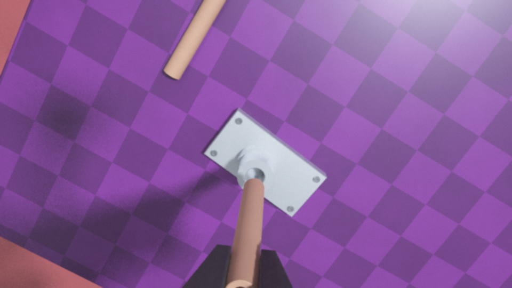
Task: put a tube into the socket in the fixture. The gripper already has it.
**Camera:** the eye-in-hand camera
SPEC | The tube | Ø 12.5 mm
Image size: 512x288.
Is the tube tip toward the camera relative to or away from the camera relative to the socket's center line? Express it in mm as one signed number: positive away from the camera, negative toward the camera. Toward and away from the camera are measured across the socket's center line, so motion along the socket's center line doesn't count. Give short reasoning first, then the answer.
Tip at (254, 188), socket at (255, 177)
Gap along the axis ≈ 30.4 mm
Pushed straight in, it lands at (256, 170)
Its miss has a component of 7.0 px toward the camera
Scale that way ≈ 1.4 px/mm
Offset = 7.0 / 1.4 = 5.0 mm
=> -5.0
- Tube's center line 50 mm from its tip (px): (248, 228)
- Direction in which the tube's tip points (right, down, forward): [0.03, -0.29, 0.96]
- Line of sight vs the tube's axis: 23°
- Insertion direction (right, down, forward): [0.03, -0.29, 0.96]
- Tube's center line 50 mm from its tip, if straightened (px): (248, 228)
